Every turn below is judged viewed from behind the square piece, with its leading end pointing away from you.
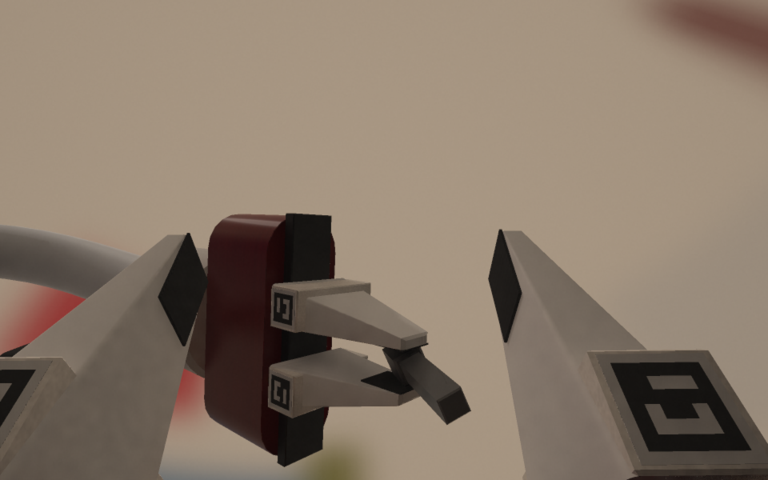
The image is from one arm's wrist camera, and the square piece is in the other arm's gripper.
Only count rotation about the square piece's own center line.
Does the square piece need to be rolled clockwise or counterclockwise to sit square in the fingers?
Counterclockwise
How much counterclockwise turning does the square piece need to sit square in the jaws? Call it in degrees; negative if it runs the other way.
26.6
